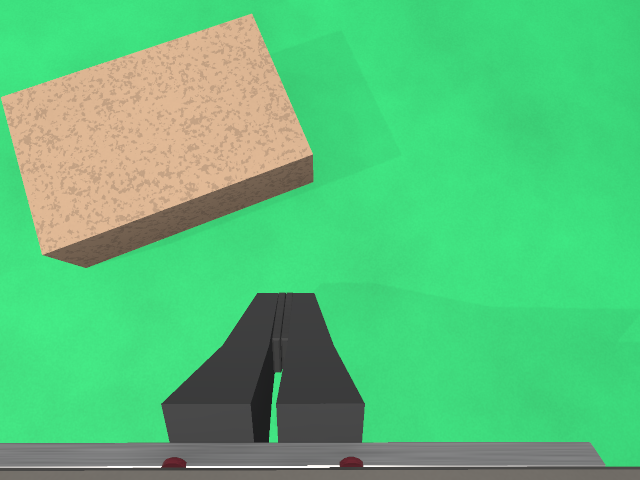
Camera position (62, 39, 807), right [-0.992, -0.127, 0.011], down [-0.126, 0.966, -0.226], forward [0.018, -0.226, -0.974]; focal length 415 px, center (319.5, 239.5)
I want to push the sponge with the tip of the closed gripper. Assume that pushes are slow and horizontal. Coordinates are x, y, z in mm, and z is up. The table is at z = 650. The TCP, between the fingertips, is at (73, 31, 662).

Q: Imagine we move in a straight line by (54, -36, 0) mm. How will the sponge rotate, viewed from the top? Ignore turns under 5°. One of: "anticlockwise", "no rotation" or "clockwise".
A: clockwise

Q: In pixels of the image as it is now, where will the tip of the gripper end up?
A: (154, 190)

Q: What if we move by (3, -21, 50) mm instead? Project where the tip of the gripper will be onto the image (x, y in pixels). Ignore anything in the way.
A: (272, 204)
